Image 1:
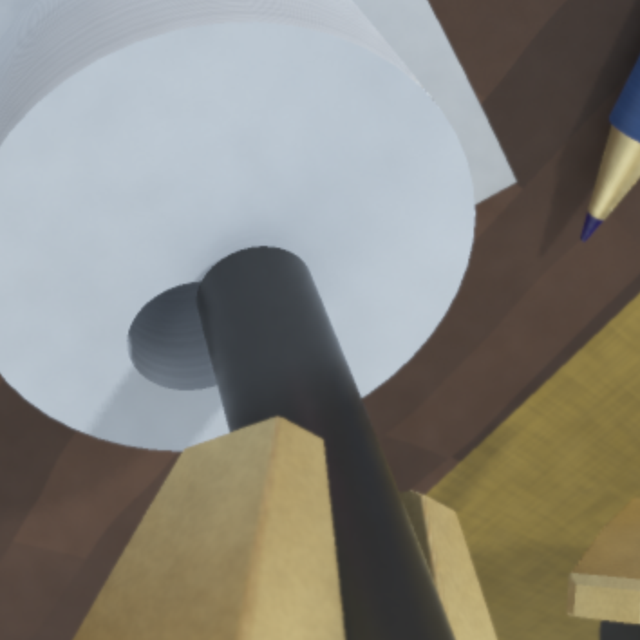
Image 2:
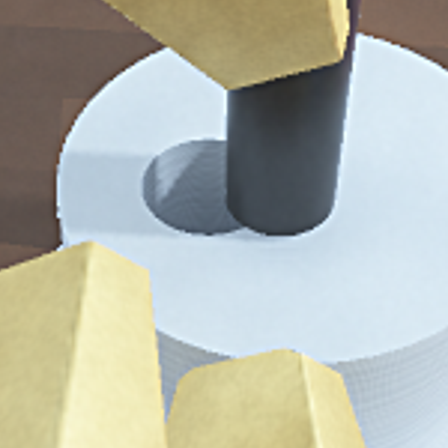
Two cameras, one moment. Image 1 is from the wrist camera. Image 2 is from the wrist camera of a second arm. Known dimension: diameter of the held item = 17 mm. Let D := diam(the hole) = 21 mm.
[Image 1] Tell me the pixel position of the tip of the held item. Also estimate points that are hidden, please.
(255, 294)
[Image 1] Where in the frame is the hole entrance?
(197, 338)
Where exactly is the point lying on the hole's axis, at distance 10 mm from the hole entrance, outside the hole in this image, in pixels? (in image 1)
(208, 382)
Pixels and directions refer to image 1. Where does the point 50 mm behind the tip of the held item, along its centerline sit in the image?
(349, 578)
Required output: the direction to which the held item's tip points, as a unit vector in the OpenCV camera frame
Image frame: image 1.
[-0.24, -0.78, 0.58]
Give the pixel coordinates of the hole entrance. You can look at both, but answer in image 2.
(207, 185)
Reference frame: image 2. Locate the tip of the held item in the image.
(279, 195)
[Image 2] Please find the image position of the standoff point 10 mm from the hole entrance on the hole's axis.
(208, 138)
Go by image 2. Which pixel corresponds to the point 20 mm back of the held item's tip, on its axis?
(287, 95)
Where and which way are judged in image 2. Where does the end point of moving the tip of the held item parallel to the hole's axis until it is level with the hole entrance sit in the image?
(279, 201)
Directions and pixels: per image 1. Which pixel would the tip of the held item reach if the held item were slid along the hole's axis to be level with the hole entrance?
(253, 289)
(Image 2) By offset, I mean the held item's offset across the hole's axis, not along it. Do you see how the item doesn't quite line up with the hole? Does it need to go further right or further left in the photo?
It needs to go further left.
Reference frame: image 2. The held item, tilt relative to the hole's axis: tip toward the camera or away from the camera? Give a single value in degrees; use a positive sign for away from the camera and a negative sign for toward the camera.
1
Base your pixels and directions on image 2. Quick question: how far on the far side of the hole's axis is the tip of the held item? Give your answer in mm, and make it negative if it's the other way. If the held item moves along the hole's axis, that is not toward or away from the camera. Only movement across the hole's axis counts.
-3
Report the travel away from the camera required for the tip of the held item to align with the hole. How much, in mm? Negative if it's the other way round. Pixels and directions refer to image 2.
3
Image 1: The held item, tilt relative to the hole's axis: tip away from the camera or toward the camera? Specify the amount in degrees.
toward, 1°
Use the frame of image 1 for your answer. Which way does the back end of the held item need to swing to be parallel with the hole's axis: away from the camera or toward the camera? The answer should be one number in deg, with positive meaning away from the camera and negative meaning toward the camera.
-1
